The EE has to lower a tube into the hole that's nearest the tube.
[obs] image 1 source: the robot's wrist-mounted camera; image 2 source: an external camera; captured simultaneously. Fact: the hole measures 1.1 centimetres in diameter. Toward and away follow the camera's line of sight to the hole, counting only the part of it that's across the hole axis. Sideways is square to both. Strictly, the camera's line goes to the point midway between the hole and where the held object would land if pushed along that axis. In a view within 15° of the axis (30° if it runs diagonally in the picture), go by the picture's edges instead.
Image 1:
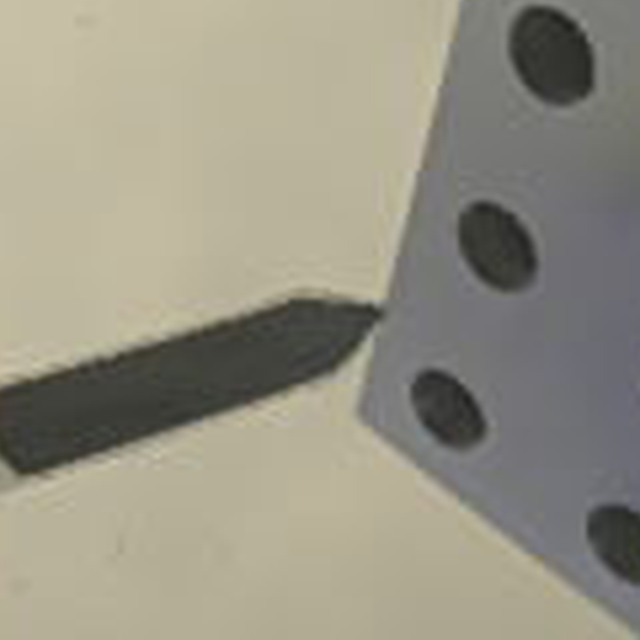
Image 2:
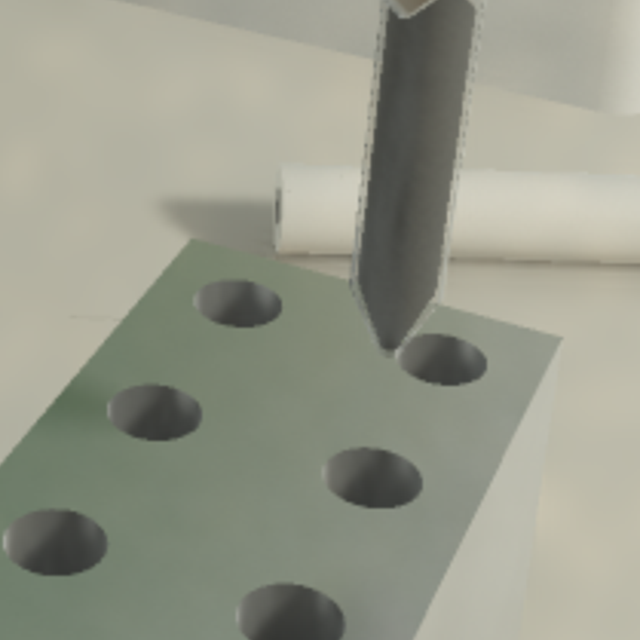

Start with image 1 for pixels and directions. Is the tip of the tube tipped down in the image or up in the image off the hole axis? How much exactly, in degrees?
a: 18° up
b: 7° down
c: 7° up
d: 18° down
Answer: b
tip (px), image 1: (381, 311)
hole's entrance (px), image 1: (496, 247)
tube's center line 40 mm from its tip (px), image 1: (50, 421)
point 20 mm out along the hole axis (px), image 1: (358, 325)
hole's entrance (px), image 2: (372, 477)
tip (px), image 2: (388, 349)
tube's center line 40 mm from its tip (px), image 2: (427, 42)
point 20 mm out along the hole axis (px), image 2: (389, 323)
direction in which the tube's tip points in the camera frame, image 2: [-0.03, 0.84, 0.54]
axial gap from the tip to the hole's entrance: 17 mm
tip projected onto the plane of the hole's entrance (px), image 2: (374, 477)
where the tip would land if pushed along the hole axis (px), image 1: (495, 247)
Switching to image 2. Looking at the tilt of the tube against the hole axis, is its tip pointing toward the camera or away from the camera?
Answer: away
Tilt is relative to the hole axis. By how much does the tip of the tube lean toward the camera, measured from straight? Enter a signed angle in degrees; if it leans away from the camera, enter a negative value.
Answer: -9°
